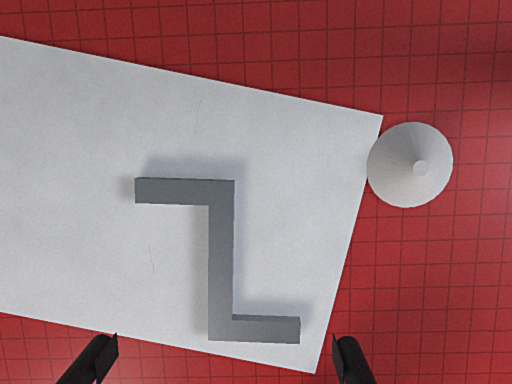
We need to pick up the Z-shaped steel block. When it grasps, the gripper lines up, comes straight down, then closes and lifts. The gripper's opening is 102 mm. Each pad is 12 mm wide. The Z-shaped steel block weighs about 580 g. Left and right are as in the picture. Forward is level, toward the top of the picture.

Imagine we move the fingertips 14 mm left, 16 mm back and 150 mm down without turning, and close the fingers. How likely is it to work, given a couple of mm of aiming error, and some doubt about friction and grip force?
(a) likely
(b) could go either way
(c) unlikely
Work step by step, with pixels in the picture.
Open fingertips: (174, 258) and (283, 258)
Their height above the table: 14 mm
Way in: clear.
Between the pads: nothing. They close 3 mm short of it.
Answer: c

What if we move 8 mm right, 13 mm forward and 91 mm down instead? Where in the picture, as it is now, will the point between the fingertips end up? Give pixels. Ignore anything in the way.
(249, 252)

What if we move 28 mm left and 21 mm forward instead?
(163, 302)

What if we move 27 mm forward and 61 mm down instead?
(234, 247)
